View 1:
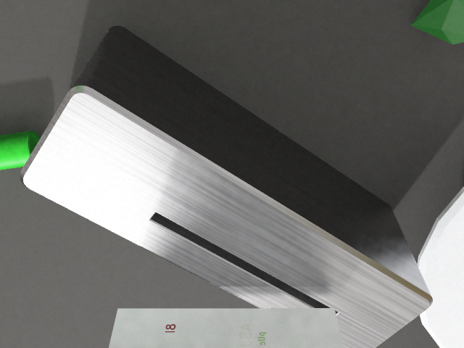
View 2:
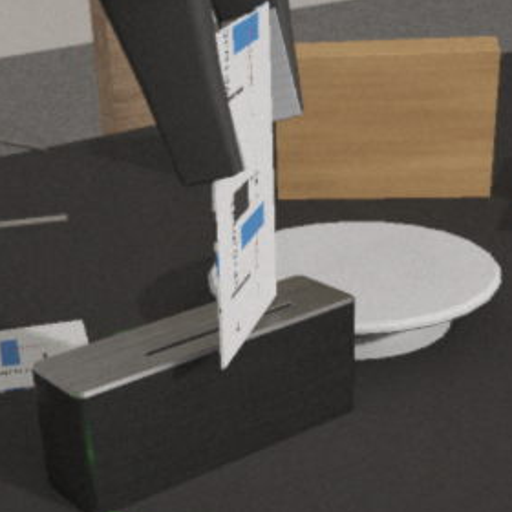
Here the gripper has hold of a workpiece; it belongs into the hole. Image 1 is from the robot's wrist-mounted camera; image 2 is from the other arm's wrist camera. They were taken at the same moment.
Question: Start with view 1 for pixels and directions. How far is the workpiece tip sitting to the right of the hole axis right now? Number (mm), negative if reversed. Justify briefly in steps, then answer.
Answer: Tip at [226, 309], hole at [250, 269]
Gap along the axis ≈ 2.8 mm
Pushed straight in, it lands at [226, 300]
Its miss has a component of 25.3 px left
Scale that way ≈ 4.02 px/mm
Offset = 25.3 / 4.02 = 6.3 mm
So: -6.3

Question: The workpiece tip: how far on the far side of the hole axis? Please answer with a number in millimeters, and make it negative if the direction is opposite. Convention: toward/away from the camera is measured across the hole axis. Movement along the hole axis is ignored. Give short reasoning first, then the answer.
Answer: View 1: tip at [226, 309], hole at [250, 269]
View 2: tip at [250, 329], hole at [222, 327]
Let g be the gap along the axis, d the offset away from view 1's camera, and s the offset to the right in view 1
s ≈ -6.3 mm
In view 1 it looks 9.4 mm out along the axis: 0.68 g + 0.73 d + 0.03 s = 9.4
In view 2 it looks -1.1 mm out along the axis: 0.92 g - 0.11 d + 0.38 s = -1.1
Solving: g = 2.7 mm, d = 10.6 mm
So: 10.6

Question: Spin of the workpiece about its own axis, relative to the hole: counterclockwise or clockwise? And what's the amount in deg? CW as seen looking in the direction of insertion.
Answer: counterclockwise, 36°

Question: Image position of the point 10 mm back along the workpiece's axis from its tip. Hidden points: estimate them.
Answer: [226, 341]

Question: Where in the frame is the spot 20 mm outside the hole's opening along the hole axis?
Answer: [254, 335]

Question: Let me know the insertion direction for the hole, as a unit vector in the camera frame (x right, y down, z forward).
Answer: [-0.01, -0.55, 0.84]

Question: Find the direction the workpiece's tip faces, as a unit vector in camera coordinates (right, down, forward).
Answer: [-0.01, -0.55, 0.84]

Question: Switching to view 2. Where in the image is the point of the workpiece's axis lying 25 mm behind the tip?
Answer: [247, 248]

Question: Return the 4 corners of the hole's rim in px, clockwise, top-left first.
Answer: [144, 352], [290, 301], [295, 303], [148, 355]

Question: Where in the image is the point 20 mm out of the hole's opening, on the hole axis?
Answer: [219, 264]

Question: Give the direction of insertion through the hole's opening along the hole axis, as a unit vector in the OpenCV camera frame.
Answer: [0.06, 0.86, 0.50]

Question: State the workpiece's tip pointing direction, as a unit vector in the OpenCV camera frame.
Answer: [0.06, 0.86, 0.50]

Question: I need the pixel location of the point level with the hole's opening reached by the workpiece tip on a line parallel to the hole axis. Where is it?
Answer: [250, 338]

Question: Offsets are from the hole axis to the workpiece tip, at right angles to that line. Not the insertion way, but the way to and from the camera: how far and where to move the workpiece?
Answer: 8.9 mm farther from the camera

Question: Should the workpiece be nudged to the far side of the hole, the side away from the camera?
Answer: Yes
